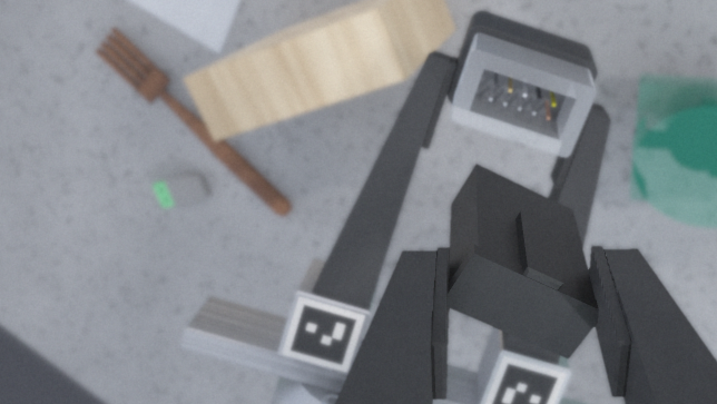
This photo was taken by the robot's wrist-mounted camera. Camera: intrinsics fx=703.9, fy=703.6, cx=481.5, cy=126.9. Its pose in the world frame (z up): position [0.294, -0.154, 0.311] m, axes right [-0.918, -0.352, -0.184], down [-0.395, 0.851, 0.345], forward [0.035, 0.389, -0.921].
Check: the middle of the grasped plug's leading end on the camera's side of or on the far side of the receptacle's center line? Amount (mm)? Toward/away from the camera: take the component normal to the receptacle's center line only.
far side, 6.8 mm
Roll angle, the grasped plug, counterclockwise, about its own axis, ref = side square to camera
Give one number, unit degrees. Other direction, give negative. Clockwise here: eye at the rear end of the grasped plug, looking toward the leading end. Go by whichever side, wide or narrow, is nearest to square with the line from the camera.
-36
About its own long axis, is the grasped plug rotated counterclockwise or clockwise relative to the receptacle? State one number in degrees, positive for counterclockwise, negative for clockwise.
-11
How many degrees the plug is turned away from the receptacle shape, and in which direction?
11° clockwise
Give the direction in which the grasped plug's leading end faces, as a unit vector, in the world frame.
[0.22, 0.00, -0.98]
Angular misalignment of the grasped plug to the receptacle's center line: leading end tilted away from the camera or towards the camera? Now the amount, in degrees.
towards, 1 deg
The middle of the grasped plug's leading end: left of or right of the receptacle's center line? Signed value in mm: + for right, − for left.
-2.1
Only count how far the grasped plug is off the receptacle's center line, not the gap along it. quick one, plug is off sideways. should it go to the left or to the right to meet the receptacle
to the right
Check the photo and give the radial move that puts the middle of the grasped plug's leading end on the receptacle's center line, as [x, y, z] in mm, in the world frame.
[0.6, -7.0, 0.1]
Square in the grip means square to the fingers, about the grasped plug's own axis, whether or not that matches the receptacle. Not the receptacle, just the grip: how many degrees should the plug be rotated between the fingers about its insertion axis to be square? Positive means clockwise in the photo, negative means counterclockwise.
-29°
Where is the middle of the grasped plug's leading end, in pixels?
(512, 205)
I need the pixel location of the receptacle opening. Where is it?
(522, 105)
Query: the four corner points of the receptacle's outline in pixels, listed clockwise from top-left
(484, 68), (576, 99), (559, 140), (469, 111)
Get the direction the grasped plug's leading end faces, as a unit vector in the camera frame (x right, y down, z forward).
[-0.02, -0.42, 0.91]
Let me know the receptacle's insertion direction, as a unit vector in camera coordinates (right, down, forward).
[0.04, -0.40, 0.91]
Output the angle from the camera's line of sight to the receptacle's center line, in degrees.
22 deg
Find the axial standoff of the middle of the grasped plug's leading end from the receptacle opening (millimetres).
26.9 mm
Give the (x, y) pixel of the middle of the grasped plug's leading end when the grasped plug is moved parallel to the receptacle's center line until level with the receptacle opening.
(512, 137)
